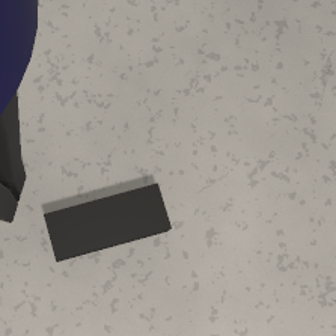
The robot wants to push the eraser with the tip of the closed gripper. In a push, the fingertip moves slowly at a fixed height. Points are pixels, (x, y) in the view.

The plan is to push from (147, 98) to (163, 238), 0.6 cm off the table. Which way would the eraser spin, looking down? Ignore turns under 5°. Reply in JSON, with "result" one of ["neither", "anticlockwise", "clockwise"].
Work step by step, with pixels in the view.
In the view, it goes mostly down.
The center of mass is at (106, 223).
The push's line passes right of the center of mass.
Pushing down, right of the center of mass, turns it clockwise.
Answer: {"result": "clockwise"}
